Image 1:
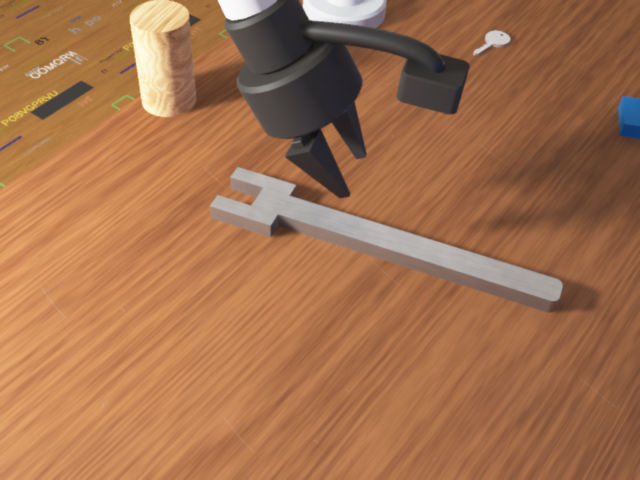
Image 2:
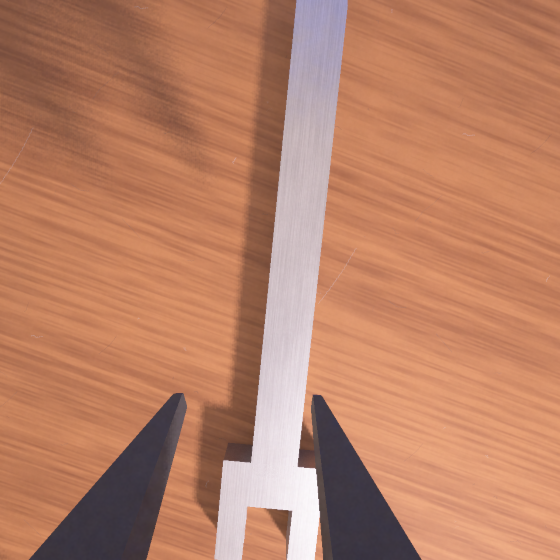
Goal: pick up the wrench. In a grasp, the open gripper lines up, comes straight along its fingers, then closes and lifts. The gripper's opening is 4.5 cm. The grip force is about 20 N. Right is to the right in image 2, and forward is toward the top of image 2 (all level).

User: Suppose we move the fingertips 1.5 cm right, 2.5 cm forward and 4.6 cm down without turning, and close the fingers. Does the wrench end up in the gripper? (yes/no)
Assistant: yes
